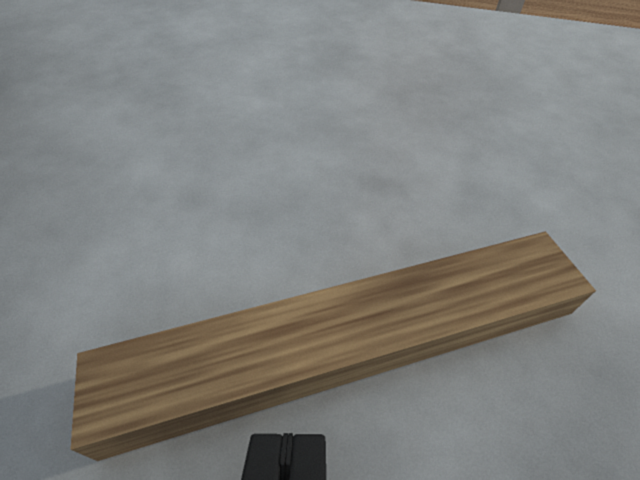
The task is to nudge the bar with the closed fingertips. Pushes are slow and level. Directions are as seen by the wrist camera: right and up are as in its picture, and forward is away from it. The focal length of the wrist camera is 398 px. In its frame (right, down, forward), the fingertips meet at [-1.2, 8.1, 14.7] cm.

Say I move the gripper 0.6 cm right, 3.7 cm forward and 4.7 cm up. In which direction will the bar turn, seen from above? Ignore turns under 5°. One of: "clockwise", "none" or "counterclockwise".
clockwise

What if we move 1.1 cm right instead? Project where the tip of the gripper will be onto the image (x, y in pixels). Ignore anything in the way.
[318, 458]
